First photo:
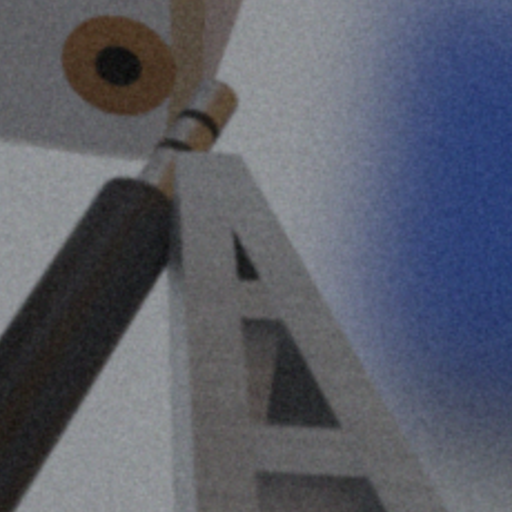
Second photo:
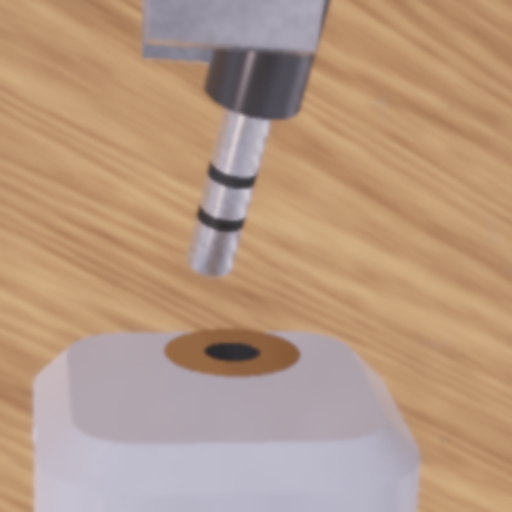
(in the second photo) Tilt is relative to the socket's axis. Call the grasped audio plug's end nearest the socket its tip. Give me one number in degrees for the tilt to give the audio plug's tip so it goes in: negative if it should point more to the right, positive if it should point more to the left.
-11°

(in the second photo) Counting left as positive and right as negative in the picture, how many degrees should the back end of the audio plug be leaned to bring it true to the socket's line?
11°

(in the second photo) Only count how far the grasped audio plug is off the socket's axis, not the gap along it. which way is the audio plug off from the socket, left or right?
left

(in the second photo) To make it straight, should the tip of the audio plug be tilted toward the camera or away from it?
The tip should be tilted 12° toward the camera.

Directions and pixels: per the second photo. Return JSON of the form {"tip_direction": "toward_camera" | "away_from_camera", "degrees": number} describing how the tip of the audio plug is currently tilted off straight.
{"tip_direction": "away_from_camera", "degrees": 12}

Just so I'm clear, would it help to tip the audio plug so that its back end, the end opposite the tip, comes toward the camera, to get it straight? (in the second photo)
No

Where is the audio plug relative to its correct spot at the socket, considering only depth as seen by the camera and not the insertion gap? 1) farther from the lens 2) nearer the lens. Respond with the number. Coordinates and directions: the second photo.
1

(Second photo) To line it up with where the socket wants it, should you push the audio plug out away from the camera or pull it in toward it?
Pull in

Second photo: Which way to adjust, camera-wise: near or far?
Near.
